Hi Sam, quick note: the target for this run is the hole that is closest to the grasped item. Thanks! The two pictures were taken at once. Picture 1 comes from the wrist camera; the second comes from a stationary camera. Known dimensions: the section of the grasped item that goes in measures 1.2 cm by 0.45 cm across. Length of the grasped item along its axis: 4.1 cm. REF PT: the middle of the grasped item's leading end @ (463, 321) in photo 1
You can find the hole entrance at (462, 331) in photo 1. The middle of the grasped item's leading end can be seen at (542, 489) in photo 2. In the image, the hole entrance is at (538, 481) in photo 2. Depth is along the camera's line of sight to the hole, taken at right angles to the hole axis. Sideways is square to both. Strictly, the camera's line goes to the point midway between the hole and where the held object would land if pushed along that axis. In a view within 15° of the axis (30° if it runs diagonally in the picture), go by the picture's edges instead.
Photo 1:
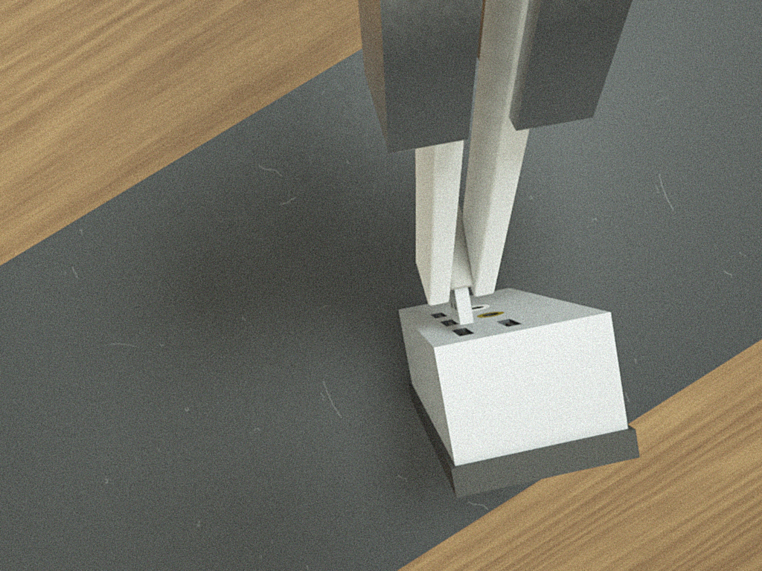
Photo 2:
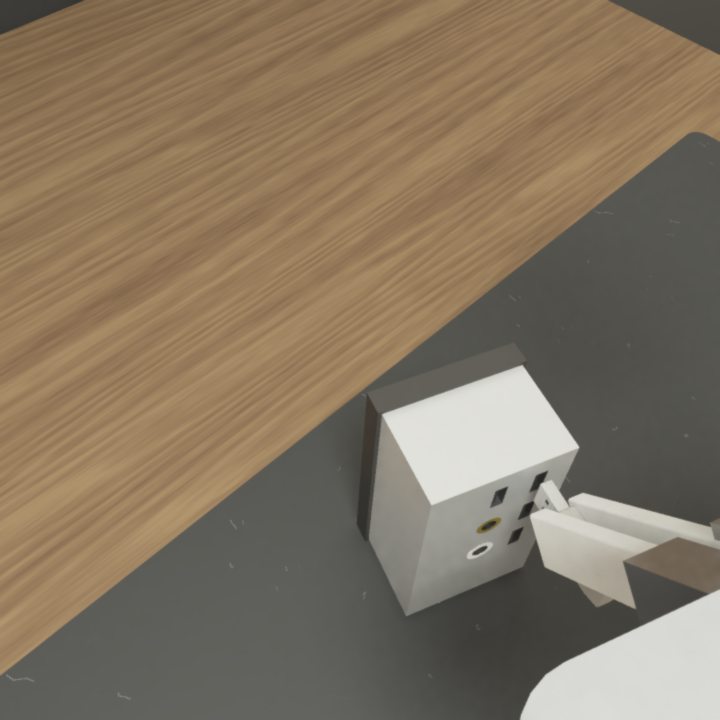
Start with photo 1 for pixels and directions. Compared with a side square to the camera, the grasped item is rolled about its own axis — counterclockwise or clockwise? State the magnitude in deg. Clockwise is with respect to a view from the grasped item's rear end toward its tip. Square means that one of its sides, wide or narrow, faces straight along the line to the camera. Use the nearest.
12 degrees counterclockwise
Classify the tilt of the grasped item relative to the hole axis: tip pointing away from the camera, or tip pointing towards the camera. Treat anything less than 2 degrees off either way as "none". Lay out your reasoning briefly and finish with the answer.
If it were straight, the grasped item would be seen about 80° from end-on
It's seen about 80° from end-on
Its rear end leans 80 - 80 = 0°
Final answer: none
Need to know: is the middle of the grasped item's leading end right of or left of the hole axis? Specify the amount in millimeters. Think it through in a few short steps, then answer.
Tip at (463, 321), hole at (462, 331)
Gap along the axis ≈ 3.4 mm
Pushed straight in, it lands at (464, 331)
Its miss has a component of 2.1 px right
Scale that way ≈ 3.04 px/mm
Offset = 2.1 / 3.04 = 0.7 mm
Final answer: 0.7 mm right
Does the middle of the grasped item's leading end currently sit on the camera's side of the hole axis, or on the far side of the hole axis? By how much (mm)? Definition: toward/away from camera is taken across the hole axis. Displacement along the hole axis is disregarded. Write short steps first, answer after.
Photo 1: tip at (463, 321), hole at (462, 331)
Photo 2: tip at (542, 489), hole at (538, 481)
Let g be the gap along the axis, d the offset away from photo 1's camera, and s the offset to the right in photo 1
s ≈ 0.7 mm
In photo 1 it looks 3.3 mm out along the axis: 0.98 g + 0.2 d = 3.3
In photo 2 it looks -0.5 mm across the axis (right is positive): -0.61 d - 0.79 s = -0.5
Solving: g = 3.4 mm, d = -0.1 mm
Final answer: 0.1 mm to the camera's side
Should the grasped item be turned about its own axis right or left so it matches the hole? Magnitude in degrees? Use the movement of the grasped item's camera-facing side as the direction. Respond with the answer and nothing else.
0 degrees
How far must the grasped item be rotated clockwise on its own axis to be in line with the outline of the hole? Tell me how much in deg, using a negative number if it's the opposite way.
0
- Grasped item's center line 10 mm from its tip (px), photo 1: (457, 292)
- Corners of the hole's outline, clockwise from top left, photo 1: (451, 330), (465, 327), (474, 333), (459, 336)
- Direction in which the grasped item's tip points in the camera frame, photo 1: [0.18, 0.98, 0.09]
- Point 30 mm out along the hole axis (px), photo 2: (586, 556)
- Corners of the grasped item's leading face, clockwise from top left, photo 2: (540, 483), (551, 479), (544, 496), (533, 500)
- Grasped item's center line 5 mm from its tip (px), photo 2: (549, 502)
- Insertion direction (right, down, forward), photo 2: [-0.40, -0.74, 0.55]
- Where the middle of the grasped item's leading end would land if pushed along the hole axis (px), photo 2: (537, 481)
